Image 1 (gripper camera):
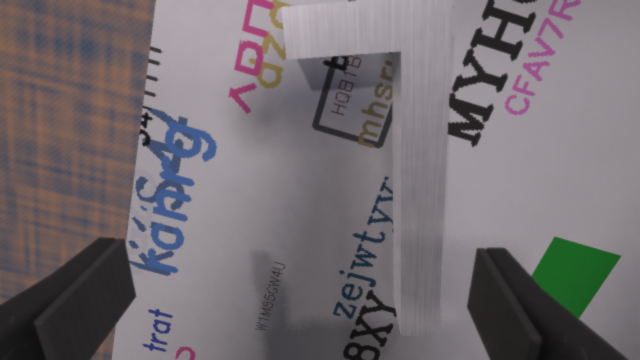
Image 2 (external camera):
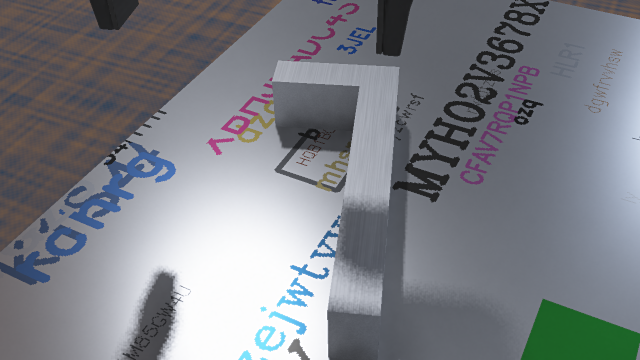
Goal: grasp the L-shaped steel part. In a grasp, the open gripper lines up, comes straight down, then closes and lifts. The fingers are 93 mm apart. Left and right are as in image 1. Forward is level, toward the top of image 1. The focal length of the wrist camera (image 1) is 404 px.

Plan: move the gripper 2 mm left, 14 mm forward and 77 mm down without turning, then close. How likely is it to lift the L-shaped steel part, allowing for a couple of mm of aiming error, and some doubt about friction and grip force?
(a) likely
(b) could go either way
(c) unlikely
c

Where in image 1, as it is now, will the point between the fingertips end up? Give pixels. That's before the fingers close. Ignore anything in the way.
(310, 143)

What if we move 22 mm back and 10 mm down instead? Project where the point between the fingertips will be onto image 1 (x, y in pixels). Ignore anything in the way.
(302, 312)

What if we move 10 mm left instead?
(261, 271)

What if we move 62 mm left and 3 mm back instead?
(79, 277)

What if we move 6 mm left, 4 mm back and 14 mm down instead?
(284, 255)

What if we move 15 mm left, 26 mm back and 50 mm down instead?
(274, 253)

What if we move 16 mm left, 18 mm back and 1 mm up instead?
(243, 326)

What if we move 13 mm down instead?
(302, 247)

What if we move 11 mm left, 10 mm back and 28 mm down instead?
(274, 249)
